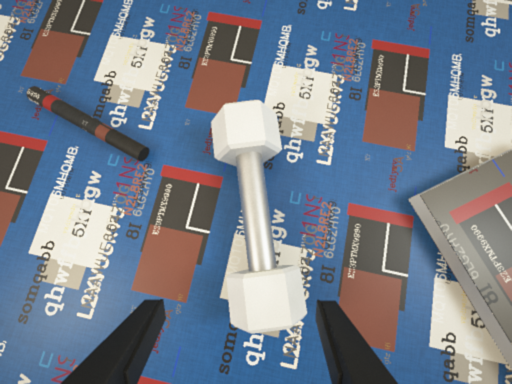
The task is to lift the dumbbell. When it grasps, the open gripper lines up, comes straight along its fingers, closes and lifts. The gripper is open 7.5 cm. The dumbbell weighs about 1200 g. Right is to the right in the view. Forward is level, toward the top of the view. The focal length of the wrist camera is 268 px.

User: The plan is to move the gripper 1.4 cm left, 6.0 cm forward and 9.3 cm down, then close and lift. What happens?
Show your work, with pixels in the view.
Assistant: Open fingertips: (190, 213) and (275, 213)
Their height above the table: 2.4 cm
Way in: clear.
The fingers overlap it by 2.0 cm from their tips.
Width at the pads: 2.3 cm
Once gripped, the pads press on it head-on.
Weight: about 1200 g
Center of mass: (255, 210)
The pads can hold that.
Answer: It's held firmly, and lifts cleanly.
